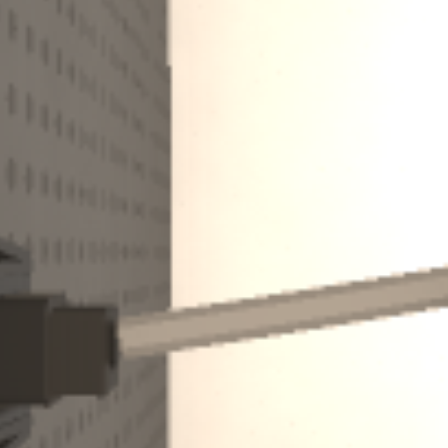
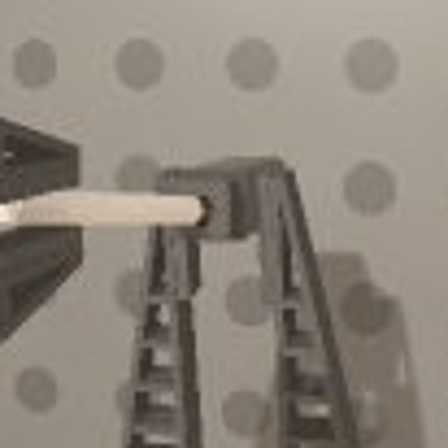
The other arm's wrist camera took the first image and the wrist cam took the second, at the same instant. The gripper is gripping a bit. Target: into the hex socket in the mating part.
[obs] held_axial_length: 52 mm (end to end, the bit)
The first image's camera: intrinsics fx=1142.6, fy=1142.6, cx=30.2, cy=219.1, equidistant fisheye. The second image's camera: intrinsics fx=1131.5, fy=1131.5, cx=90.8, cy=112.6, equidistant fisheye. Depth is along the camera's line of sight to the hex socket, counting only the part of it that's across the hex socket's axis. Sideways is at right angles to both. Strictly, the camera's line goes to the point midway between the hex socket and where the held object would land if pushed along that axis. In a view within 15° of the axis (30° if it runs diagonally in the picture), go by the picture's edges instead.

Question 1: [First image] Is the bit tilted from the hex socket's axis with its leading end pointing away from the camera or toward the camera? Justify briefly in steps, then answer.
If it were straight, the bit would be seen about 81° from end-on
It's seen about 87° from end-on
Its rear end leans 87 - 81 = 6° away from the camera, so its leading end points toward the camera
Answer: toward
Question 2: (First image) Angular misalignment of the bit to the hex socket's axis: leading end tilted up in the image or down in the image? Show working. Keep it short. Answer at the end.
Leading end at (118, 339)
30 mm back along its center line: (363, 300)
If it were straight, that would be at (369, 341)
The difference has a component of 41.7 px up in the image
At about 8.42 px/mm, that's 41.7 / 8.42 = 5.0 mm
Its rear end leans asin(5.0 / 30) = 10° that way, so its leading end points down in the image
Answer: down
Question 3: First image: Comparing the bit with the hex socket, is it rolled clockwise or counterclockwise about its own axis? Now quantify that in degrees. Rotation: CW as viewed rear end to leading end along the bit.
Hard to tell from this view: probably between 15° clockwise and 19° counterclockwise. A closer look or another angle would help.
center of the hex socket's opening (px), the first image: (113, 349)
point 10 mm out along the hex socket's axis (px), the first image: (196, 351)
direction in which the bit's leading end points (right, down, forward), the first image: [-0.98, 0.15, 0.11]
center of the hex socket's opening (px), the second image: (199, 210)
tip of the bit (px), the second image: (190, 209)
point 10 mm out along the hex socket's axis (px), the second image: (180, 217)
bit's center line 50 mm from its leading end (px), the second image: (12, 206)
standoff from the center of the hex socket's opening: 0.5 mm
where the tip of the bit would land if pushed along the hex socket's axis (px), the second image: (191, 209)
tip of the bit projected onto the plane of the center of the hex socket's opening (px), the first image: (114, 338)
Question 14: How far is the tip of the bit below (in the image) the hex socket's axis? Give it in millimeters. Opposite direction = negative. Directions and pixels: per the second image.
-0.6
